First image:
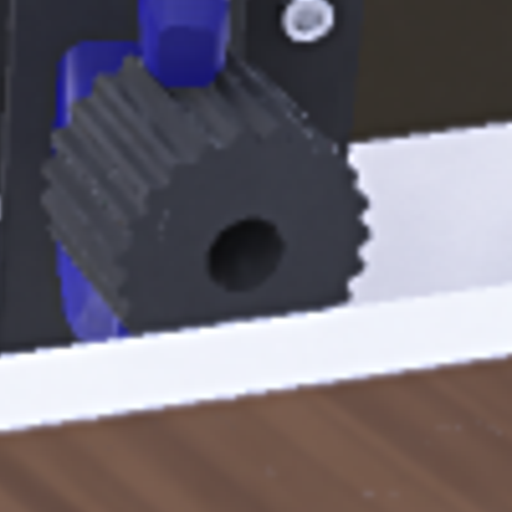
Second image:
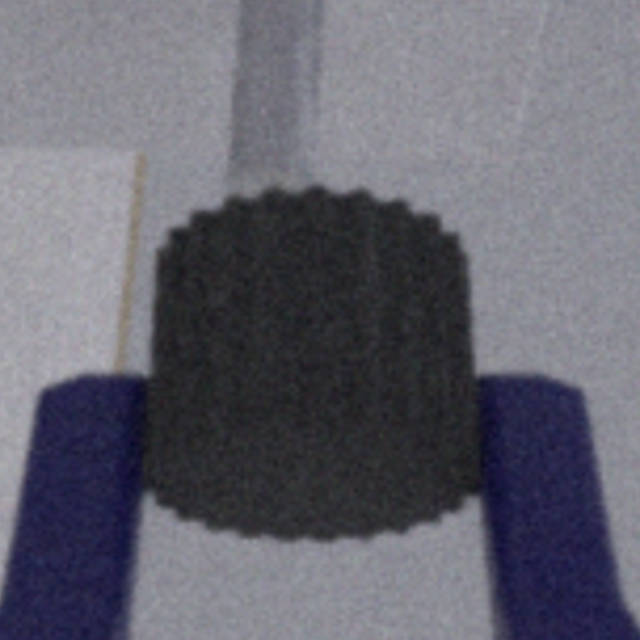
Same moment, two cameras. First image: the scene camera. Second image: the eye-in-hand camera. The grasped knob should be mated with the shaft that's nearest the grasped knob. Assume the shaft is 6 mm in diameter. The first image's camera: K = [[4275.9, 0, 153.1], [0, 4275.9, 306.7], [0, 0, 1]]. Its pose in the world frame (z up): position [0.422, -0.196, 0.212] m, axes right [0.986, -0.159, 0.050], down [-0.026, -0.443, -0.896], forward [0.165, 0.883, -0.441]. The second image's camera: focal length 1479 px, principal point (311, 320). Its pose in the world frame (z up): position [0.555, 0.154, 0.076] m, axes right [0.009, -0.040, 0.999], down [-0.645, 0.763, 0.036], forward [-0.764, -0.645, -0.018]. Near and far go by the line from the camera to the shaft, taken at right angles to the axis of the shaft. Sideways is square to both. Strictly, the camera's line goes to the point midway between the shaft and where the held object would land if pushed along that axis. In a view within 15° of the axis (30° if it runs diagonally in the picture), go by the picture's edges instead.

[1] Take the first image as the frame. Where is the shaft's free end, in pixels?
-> (233, 357)
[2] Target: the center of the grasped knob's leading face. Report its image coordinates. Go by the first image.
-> (245, 255)
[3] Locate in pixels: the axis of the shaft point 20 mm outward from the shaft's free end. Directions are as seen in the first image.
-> (129, 245)
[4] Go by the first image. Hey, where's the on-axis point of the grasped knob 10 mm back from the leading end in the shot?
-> (194, 196)
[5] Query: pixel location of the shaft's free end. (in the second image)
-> (266, 191)
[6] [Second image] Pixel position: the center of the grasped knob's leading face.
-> (311, 268)
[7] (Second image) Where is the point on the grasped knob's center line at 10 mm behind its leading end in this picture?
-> (312, 405)
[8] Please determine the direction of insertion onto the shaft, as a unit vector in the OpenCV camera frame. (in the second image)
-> [0.04, -0.89, 0.45]
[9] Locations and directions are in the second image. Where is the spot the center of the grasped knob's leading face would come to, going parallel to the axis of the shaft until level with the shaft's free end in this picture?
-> (317, 158)
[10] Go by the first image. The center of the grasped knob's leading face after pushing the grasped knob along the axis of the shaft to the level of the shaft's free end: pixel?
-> (293, 304)
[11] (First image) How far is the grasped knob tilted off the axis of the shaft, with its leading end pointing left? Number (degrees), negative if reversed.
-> 2
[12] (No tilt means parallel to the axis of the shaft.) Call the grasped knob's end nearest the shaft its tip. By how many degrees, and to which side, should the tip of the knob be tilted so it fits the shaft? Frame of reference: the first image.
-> 2° to the right
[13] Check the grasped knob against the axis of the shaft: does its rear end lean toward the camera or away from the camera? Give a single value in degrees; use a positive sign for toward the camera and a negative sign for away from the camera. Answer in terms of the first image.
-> 1
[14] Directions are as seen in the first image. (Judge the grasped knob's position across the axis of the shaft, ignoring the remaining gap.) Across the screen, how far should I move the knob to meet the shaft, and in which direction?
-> 6 mm to the left
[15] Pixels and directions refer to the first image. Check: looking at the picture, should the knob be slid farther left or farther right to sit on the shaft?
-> Farther left
